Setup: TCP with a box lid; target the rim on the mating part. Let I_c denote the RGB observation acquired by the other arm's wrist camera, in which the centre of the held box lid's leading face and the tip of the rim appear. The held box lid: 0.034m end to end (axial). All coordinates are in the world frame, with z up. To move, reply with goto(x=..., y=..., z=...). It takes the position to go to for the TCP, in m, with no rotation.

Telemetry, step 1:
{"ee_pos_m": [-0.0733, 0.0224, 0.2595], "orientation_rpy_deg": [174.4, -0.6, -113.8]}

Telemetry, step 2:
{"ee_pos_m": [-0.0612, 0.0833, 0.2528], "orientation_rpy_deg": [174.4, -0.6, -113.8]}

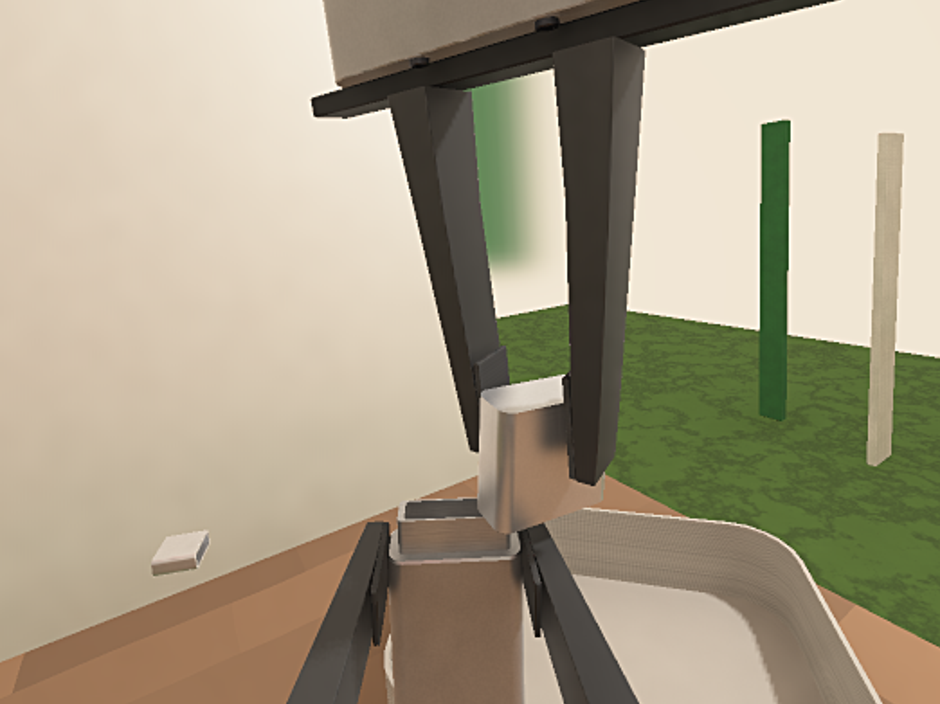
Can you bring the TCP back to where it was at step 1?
goto(x=-0.0733, y=0.0224, z=0.2595)
